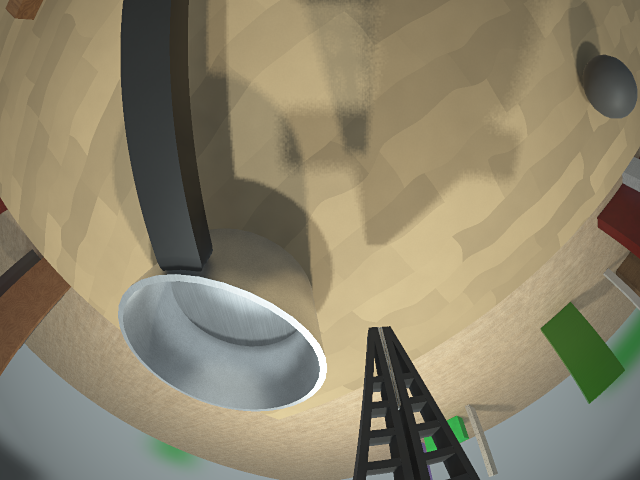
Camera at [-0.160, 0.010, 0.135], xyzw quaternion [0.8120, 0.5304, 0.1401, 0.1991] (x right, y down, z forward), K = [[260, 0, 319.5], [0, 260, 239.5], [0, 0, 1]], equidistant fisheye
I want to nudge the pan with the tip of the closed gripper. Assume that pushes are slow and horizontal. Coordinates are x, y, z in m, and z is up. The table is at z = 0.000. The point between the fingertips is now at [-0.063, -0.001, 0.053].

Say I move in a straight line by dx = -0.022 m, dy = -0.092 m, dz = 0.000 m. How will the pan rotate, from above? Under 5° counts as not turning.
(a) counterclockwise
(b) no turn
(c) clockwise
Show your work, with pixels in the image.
The push goes from [378, 330] to [200, 346].
In the image, it goes mostly left.
The center of mass is at [225, 310]. Projected to the push's height, it's at [212, 347].
The push's line passes through the center of mass.
Pushing left, through the center of mass, slides it with almost no turn.
Answer: b
